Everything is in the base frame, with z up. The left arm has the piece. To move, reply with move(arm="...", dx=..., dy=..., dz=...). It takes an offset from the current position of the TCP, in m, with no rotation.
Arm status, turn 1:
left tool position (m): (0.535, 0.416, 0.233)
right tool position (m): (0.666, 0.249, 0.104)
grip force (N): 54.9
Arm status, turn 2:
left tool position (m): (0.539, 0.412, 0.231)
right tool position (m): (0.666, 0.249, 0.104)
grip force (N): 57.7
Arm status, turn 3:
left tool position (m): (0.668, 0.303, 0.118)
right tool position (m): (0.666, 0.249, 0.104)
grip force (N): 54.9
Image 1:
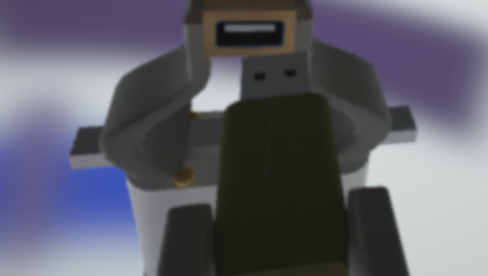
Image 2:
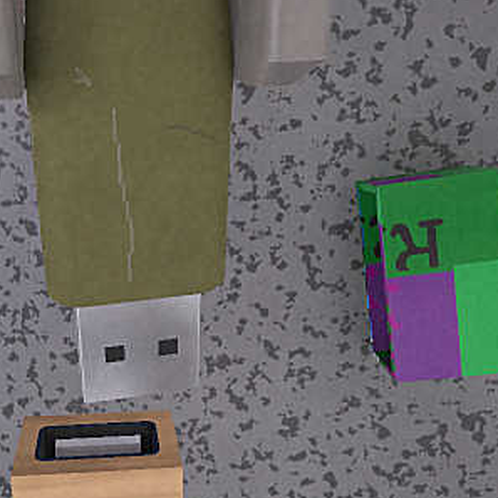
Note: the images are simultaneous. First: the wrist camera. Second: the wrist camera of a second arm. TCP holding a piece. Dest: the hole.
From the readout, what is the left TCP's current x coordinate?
0.668 m
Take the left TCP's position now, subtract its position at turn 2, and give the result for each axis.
(0.129, -0.109, -0.113)
